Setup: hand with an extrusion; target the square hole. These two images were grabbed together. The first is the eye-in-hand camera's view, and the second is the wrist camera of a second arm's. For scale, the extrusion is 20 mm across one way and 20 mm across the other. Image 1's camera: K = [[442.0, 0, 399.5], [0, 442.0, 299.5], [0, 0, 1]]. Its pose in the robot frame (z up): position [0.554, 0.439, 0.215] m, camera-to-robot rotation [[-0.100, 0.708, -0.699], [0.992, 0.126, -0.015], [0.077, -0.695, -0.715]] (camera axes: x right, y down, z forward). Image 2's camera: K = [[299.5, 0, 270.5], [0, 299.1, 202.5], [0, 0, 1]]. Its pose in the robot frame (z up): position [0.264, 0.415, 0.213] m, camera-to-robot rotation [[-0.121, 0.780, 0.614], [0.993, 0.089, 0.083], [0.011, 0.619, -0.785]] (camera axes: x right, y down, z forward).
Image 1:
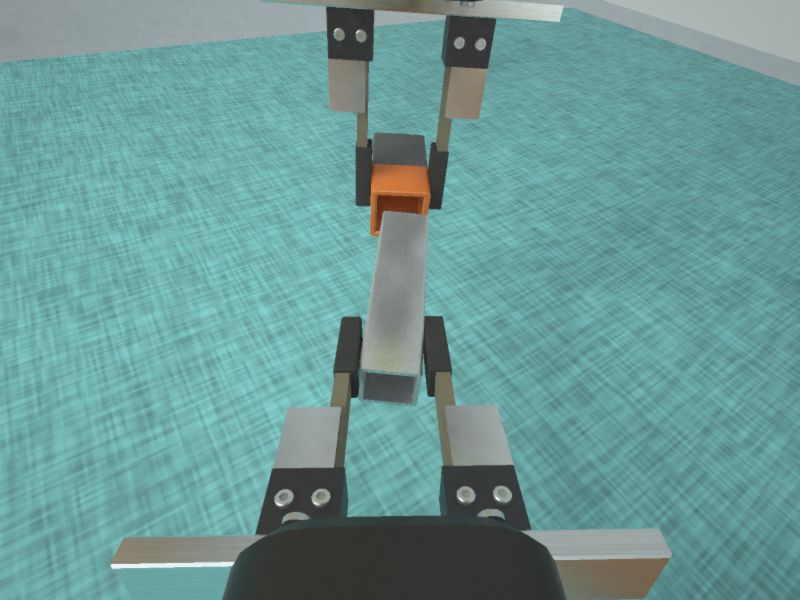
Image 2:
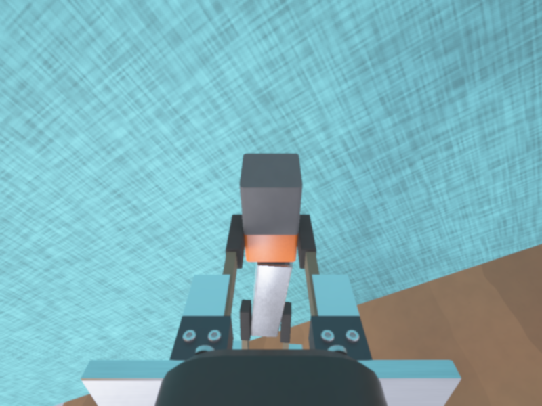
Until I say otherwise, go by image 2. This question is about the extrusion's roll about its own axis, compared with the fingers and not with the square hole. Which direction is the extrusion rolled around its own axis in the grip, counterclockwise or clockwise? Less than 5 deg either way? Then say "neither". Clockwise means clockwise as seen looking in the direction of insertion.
neither

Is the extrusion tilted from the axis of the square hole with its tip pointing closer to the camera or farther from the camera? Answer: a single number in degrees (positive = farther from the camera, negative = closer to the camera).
1.5

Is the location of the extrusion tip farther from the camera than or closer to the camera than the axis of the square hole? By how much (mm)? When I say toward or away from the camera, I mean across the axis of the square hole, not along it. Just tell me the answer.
farther, 0.8 mm

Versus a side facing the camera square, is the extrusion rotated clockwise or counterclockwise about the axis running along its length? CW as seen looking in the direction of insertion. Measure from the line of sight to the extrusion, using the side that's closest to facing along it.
clockwise

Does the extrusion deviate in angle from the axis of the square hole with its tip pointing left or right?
right

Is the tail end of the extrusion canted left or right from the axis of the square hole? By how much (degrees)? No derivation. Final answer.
left, 5.0 deg

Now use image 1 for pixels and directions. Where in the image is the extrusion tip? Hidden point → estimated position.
[404, 230]

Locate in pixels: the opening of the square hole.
[399, 215]

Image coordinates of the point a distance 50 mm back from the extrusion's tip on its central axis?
[395, 315]

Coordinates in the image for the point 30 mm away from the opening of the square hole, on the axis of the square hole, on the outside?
[400, 261]

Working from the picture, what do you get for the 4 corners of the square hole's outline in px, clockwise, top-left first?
[377, 196], [423, 198], [419, 234], [376, 232]

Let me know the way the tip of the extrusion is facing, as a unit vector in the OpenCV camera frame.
[0.07, -0.73, 0.67]

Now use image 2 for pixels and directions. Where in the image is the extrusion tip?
[274, 252]

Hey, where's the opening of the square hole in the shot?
[271, 243]

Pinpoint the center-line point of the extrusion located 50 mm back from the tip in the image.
[267, 300]

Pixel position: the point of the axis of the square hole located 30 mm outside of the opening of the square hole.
[271, 274]

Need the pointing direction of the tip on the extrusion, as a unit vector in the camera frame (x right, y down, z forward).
[0.09, -0.76, -0.64]

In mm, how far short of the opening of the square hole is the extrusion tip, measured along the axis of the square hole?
9.5 mm

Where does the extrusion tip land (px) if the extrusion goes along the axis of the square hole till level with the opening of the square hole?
[274, 242]

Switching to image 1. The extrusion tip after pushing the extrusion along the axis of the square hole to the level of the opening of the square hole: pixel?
[403, 217]

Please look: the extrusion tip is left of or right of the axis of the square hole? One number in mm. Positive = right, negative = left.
2.1

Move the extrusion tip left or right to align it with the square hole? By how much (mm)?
left, 2.1 mm

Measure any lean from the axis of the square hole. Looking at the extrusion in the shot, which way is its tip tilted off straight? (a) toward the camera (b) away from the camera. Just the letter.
b
